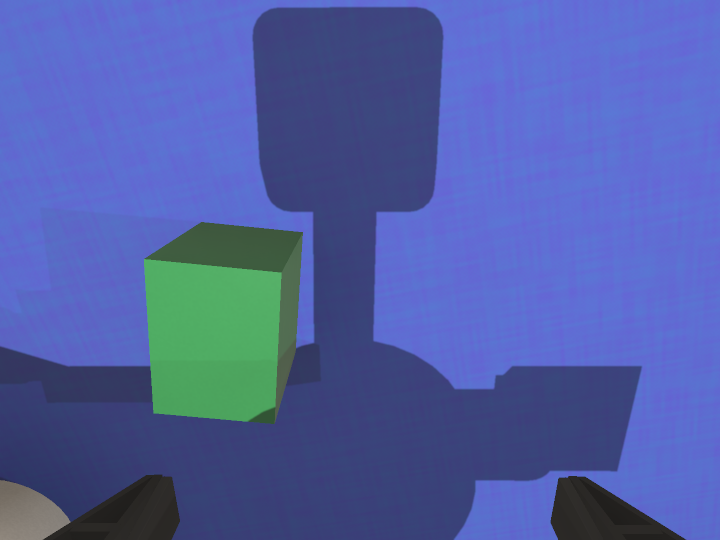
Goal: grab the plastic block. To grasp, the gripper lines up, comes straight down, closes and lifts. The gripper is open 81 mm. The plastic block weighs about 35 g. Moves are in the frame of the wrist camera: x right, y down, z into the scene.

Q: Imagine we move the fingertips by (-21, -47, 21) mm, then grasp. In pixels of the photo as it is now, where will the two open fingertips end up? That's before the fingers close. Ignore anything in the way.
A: (130, 278) and (436, 278)

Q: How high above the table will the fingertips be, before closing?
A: 14 mm

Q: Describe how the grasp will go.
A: It's held firmly, and lifts cleanly.

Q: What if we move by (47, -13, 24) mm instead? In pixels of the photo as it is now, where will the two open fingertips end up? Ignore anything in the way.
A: (387, 402) and (687, 402)

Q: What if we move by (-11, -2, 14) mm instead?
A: (155, 461) and (482, 462)
